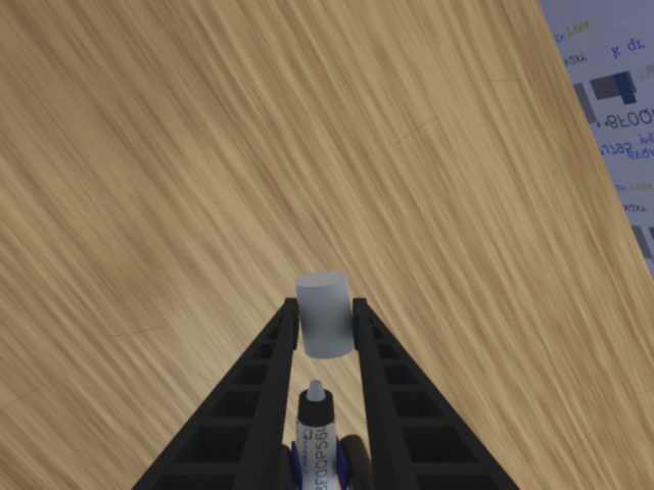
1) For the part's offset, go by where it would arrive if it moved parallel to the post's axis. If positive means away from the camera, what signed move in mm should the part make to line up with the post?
-6 mm
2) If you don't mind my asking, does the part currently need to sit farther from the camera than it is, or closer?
closer
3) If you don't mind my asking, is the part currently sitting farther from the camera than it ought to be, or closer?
farther
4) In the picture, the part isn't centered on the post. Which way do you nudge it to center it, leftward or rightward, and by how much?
Leftward, 5 mm
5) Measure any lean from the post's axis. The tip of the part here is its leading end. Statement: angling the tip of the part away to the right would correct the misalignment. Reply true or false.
false
